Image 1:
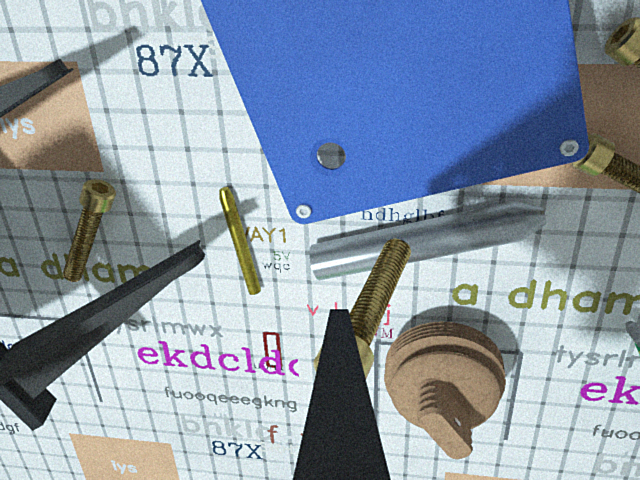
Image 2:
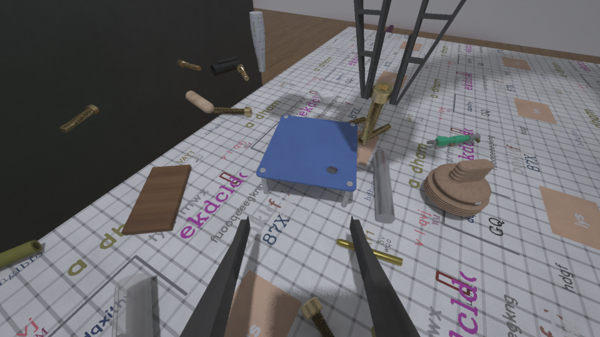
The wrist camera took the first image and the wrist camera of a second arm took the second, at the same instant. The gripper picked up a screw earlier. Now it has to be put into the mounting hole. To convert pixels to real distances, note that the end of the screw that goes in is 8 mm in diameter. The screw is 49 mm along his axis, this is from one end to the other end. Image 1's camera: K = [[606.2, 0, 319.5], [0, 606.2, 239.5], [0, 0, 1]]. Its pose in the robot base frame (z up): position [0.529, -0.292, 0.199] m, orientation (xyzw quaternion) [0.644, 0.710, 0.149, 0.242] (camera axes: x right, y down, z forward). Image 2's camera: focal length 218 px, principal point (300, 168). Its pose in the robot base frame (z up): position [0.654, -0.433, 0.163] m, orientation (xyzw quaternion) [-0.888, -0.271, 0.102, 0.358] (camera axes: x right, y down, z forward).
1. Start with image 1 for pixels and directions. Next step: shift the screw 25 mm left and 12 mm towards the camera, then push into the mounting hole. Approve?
Not yet. Swing the screw's tail end 12° right and 7° towards the camera, pivoting on its tip. Then make that move, and push it straight in.
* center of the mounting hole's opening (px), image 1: (330, 157)
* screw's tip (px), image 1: (397, 248)
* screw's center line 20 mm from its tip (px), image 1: (376, 293)
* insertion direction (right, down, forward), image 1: [0.15, -0.52, 0.84]
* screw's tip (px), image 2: (365, 137)
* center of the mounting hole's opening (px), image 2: (332, 168)
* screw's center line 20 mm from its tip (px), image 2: (371, 120)
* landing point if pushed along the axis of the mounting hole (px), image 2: (358, 159)
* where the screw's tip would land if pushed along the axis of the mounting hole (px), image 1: (401, 206)
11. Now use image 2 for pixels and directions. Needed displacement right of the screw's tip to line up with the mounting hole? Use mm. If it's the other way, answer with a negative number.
-20
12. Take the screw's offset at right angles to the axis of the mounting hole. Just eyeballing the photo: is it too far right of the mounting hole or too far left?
It's too far right.
